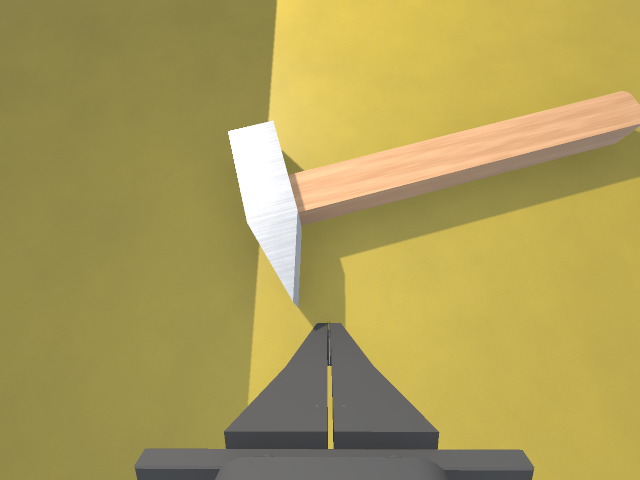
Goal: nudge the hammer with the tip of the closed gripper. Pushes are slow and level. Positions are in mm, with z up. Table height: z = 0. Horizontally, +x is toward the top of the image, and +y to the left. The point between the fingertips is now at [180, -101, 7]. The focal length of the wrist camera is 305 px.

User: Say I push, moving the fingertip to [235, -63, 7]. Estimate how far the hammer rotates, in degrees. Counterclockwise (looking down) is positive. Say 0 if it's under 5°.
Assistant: -29
